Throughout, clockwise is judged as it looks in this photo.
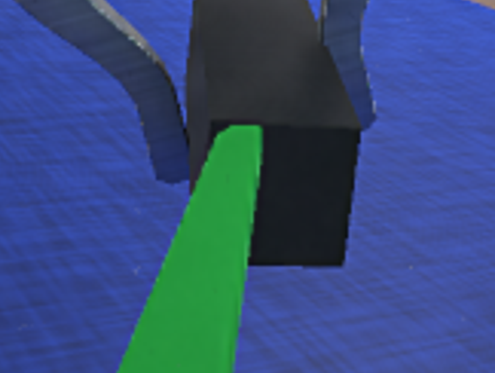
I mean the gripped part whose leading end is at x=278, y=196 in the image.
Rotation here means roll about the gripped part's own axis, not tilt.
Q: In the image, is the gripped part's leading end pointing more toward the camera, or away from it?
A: toward

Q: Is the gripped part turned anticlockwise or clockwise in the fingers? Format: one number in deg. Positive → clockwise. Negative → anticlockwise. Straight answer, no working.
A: 19.6

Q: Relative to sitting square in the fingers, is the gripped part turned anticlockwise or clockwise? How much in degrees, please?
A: 19.6 degrees clockwise
